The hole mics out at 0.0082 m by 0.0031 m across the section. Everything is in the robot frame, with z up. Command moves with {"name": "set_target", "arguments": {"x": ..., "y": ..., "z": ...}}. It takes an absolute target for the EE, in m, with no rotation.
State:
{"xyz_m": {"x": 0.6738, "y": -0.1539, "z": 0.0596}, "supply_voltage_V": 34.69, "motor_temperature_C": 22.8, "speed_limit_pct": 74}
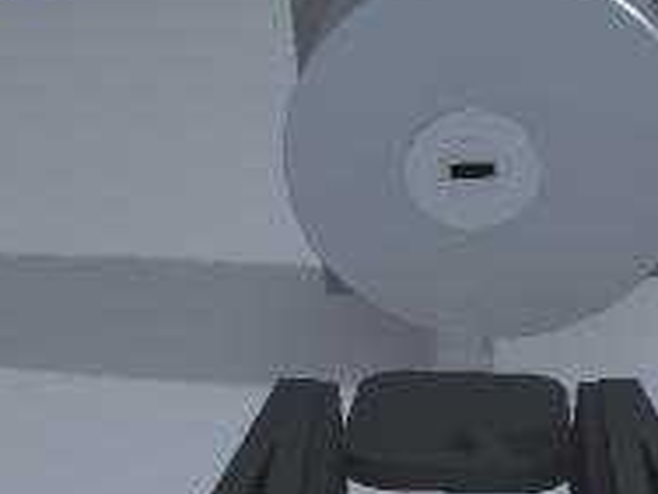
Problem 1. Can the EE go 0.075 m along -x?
{"name": "set_target", "arguments": {"x": 0.5988, "y": -0.1539, "z": 0.0596}}
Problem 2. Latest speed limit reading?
74%
